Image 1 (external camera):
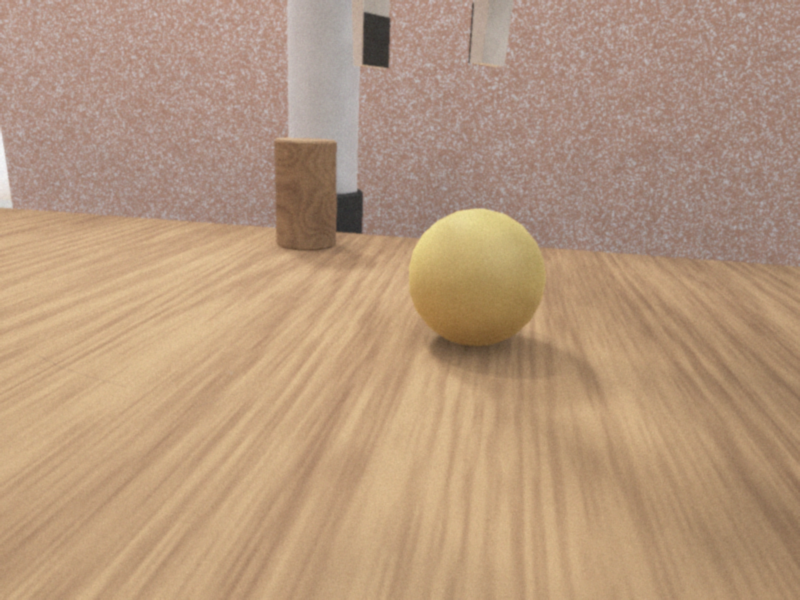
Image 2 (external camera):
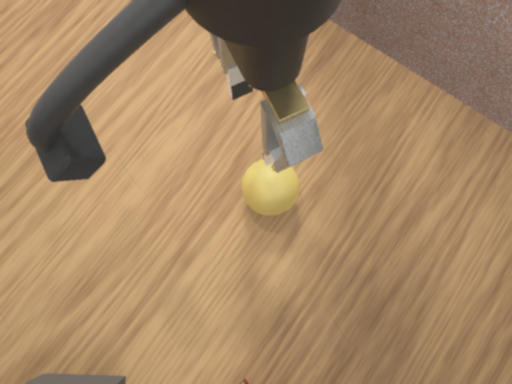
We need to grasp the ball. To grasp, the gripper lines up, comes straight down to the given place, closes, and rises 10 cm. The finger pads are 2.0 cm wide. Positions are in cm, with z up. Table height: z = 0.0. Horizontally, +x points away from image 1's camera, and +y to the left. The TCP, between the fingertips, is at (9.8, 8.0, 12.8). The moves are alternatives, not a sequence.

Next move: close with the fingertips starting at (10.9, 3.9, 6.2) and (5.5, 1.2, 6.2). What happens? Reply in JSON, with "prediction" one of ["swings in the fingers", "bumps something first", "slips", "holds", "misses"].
{"prediction": "misses"}

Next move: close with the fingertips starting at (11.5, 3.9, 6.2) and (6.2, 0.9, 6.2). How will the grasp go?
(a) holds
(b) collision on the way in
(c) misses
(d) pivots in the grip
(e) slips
c
